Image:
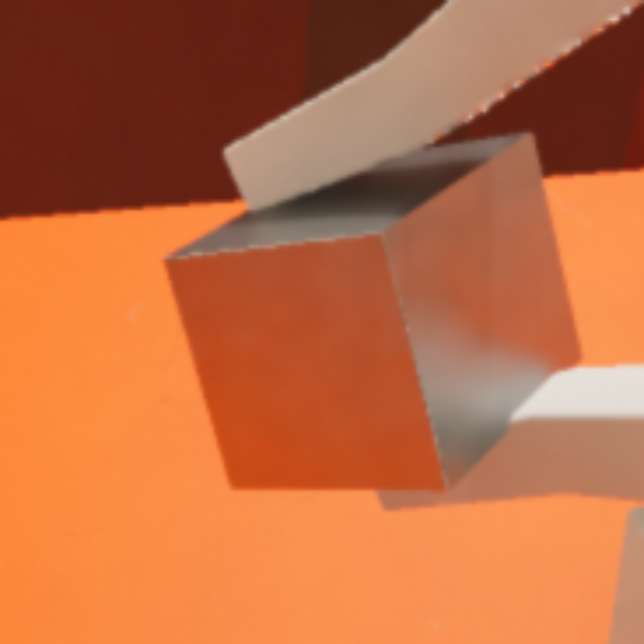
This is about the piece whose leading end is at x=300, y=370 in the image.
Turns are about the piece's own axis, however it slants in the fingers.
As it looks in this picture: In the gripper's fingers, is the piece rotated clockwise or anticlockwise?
clockwise
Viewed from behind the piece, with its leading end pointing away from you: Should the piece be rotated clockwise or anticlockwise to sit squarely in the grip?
clockwise
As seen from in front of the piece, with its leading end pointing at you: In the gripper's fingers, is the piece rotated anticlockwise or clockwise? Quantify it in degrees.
clockwise, 10.7°
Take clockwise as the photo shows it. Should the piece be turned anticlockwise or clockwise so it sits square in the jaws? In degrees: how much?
anticlockwise, 10.7°
